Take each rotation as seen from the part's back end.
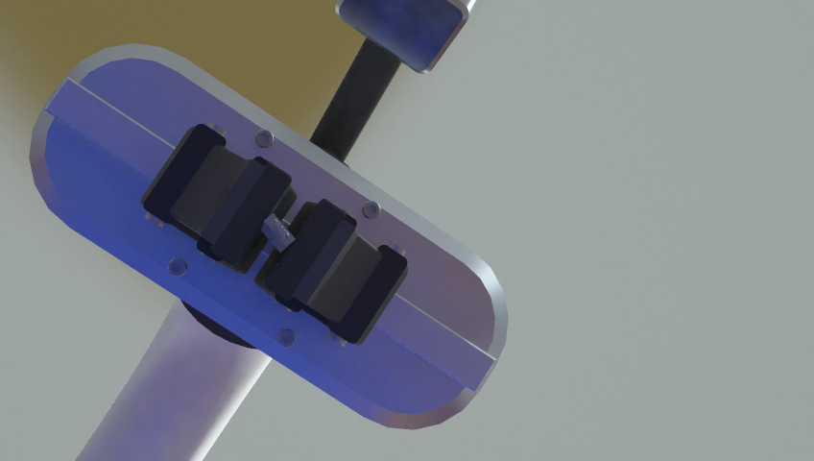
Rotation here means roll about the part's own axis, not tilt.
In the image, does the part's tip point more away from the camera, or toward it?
Toward
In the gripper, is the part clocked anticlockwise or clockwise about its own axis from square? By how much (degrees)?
16 deg anticlockwise
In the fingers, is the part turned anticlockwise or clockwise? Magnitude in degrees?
16 deg anticlockwise
